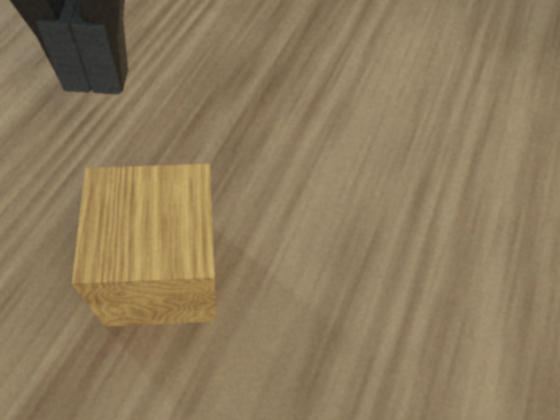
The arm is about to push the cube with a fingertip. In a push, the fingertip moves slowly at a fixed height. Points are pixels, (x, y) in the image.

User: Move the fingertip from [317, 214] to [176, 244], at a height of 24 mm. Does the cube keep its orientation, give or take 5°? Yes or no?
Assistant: Yes
